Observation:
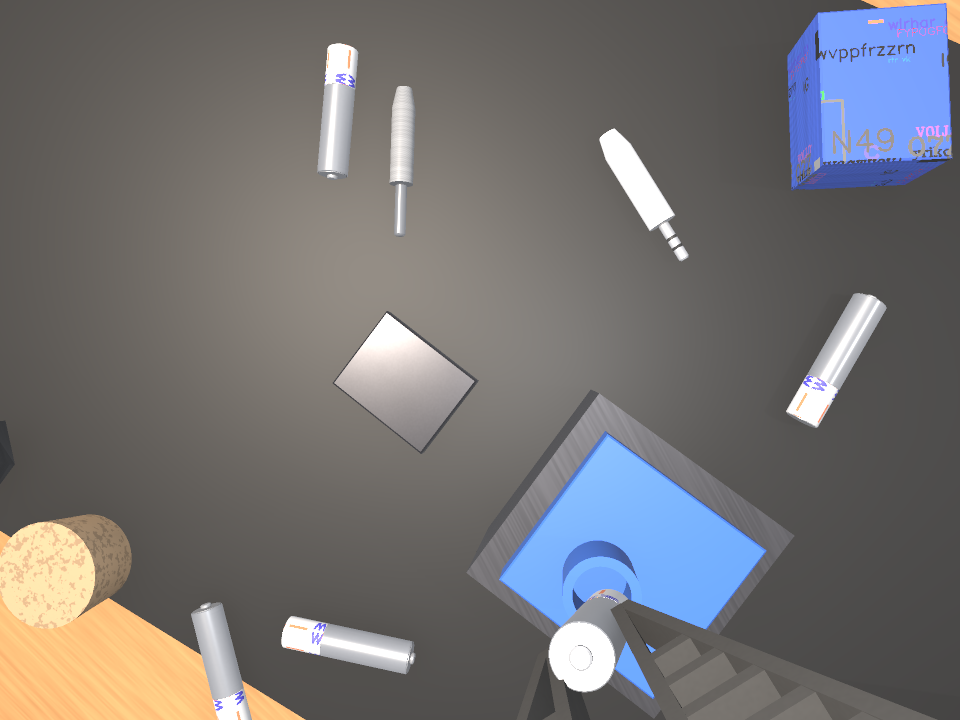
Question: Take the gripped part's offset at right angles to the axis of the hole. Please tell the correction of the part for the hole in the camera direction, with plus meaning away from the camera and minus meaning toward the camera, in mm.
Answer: -2.1 mm

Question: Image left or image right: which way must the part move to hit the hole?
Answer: Image left

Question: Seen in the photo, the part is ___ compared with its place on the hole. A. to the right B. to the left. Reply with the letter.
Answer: A

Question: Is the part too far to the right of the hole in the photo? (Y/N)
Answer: Y

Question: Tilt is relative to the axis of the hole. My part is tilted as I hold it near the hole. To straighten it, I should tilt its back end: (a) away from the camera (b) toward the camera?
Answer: a

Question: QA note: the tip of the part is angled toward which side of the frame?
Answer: Right
